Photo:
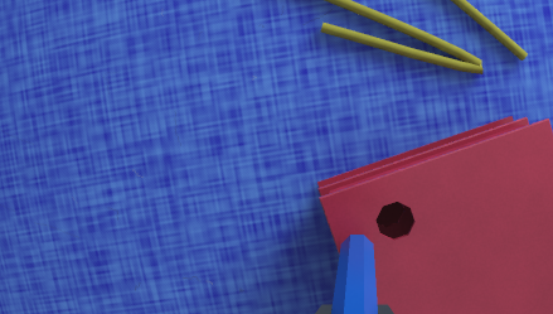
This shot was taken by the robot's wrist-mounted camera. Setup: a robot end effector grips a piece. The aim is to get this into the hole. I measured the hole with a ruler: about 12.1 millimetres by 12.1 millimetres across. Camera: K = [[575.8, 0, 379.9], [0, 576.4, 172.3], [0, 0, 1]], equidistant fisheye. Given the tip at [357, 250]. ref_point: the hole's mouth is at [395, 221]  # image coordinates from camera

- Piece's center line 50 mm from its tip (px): [355, 306]
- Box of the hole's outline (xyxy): [376, 202, 414, 239]
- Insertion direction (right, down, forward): [-0.12, -0.12, 0.99]
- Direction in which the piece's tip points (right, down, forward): [-0.03, -0.14, 0.99]
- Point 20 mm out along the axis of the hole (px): [405, 234]

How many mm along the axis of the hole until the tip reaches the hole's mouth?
Can't tell exactly from nearly end-on: roughly 0 to 11 mm. A side view would settle it.
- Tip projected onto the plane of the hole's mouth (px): [356, 248]
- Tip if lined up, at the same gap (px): [396, 222]
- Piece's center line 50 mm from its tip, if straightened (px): [374, 301]

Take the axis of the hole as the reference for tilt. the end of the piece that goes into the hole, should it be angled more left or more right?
left

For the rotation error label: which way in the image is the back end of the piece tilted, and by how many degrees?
Left, 5.4°

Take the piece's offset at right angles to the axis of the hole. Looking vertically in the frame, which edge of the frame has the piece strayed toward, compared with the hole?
The bottom edge

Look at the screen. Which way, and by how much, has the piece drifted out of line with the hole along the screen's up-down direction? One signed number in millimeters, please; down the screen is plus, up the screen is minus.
+8.9 mm

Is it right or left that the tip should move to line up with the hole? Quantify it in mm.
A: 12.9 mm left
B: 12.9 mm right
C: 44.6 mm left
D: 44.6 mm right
B

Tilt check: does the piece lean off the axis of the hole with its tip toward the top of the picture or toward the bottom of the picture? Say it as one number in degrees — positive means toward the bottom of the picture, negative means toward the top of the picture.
-1.4
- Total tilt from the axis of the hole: 5.5°
